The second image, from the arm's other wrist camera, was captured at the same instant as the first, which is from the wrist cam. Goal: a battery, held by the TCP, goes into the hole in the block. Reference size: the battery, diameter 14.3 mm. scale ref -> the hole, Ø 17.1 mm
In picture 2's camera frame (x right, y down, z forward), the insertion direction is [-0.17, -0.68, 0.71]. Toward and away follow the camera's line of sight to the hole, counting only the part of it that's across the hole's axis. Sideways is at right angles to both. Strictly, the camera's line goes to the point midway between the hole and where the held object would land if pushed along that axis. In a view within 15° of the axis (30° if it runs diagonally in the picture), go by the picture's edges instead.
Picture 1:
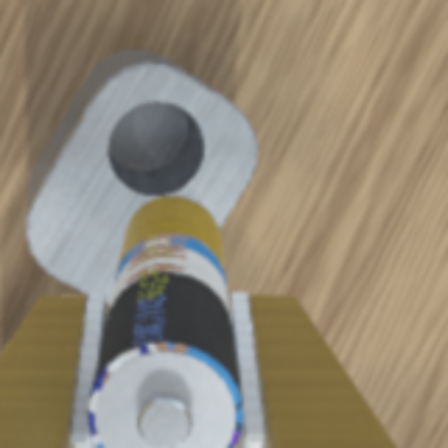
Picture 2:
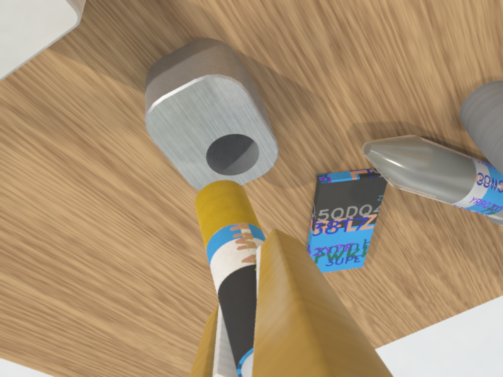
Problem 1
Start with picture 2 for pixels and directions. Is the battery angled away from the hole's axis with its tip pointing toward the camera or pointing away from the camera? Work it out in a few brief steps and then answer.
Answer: If it were straight, the battery would be seen about 45° from end-on
It's seen about 39° from end-on
Its tail end leans 45 - 39 = 6° toward the camera, so its tip points away from the camera
Final answer: away

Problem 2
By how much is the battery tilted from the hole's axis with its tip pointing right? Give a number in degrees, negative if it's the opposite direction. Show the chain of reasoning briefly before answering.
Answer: Tip at (220, 201)
30 mm back along its center line: (248, 282)
If it were straight, that would be at (236, 296)
The difference has a component of 14.3 px right
At about 4.58 px/mm, that's 14.3 / 4.58 = 3.1 mm
Its tail end leans asin(3.1 / 30) = 6° that way, so its tip points left
Final answer: -6

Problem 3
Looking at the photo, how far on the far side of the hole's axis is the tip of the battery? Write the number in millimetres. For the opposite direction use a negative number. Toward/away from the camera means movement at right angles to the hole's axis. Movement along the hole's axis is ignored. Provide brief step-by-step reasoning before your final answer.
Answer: Picture 2: tip at (220, 201), hole at (232, 155)
Picture 1: tip at (172, 240), hole at (156, 149)
Let g be the gap along the axis, d the offset away from picture 2's camera, and s the offset to the right in picture 2
s ≈ -5.9 mm
In picture 2 it looks 11.3 mm out along the axis: 0.64 g + 0.77 d + 0.02 s = 11.3
In picture 1 it looks -4.8 mm across the axis (right is positive): 0.99 d - 0.17 s = -4.8
Solving: g = 24.9 mm, d = -5.9 mm
Final answer: -5.9

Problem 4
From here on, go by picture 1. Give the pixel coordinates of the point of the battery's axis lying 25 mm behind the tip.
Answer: (169, 308)

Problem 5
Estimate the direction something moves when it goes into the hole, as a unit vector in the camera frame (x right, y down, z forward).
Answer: [-0.14, -0.21, 0.97]

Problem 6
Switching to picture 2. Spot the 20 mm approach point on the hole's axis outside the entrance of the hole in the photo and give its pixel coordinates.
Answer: (242, 199)

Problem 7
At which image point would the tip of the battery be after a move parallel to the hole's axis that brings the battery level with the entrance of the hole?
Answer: (211, 144)

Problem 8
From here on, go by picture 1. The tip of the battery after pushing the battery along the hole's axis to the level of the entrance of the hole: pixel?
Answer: (152, 195)

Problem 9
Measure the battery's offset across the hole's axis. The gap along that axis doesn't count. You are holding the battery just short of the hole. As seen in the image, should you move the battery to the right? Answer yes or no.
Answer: Yes

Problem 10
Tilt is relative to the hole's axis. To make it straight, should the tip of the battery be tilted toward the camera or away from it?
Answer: The tip should be tilted 4° toward the camera.
